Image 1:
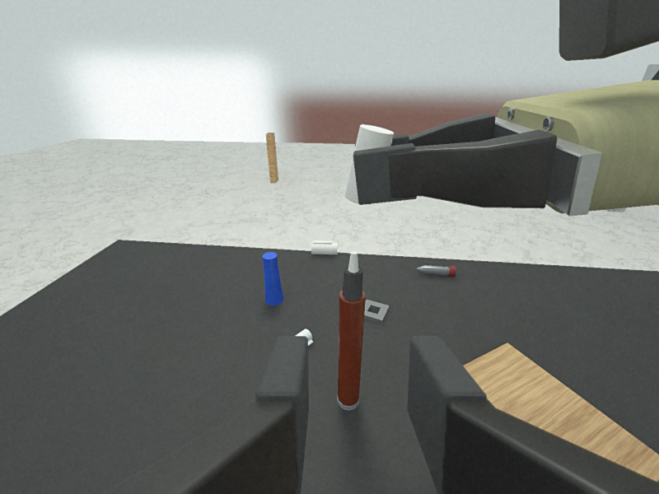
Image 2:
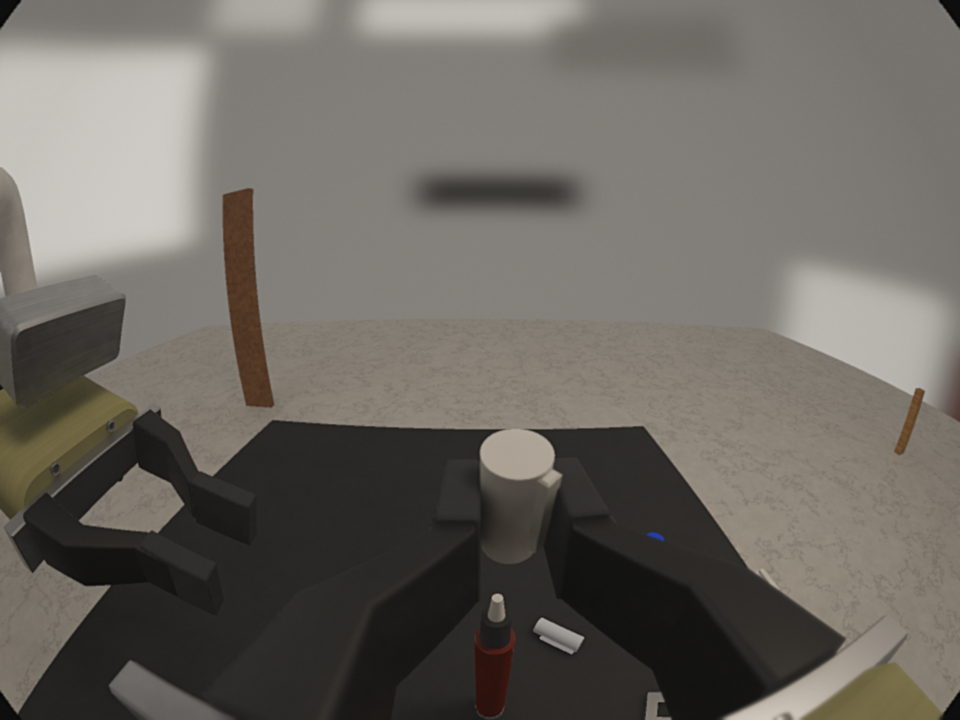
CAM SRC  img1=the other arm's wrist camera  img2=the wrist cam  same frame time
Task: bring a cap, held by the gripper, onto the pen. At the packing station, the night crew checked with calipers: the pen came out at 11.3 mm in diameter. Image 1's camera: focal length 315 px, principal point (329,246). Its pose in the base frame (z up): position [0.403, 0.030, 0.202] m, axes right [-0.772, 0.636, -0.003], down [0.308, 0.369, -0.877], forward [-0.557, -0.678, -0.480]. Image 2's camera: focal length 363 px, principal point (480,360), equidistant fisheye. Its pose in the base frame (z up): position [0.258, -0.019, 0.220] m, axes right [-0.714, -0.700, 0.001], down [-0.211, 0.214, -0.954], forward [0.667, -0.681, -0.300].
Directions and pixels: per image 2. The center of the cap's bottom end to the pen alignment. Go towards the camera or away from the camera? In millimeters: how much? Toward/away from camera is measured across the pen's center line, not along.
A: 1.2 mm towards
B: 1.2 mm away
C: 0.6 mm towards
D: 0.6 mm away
B
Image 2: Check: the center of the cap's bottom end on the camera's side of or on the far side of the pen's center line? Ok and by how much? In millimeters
Camera's side, 1.2 mm
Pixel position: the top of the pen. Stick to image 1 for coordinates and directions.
(354,252)
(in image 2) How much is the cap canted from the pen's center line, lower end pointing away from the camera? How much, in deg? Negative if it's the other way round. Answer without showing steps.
11
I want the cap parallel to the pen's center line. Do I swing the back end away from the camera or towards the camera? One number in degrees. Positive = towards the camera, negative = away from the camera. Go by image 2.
-11
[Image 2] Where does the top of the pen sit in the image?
(497,598)
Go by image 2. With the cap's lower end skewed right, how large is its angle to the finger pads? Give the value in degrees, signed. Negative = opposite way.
0
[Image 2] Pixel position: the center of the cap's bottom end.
(508,540)
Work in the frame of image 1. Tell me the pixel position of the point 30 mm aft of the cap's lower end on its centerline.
(375,134)
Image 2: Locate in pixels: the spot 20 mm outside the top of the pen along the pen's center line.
(499,558)
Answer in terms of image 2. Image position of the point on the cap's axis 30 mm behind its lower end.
(516,460)
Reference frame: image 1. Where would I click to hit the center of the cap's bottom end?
(359,198)
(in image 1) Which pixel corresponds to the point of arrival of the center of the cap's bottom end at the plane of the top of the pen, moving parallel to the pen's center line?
(356,250)
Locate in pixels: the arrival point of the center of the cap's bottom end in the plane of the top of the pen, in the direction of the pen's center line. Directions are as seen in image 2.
(504,601)
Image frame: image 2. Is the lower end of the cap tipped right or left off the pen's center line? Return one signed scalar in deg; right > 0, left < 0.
-1
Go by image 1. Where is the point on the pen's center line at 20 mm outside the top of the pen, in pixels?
(355,217)
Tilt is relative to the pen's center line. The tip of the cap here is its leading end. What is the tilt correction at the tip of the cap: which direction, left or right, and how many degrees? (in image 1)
Right, 11°
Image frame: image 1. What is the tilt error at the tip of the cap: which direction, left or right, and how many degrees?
Left, 11°
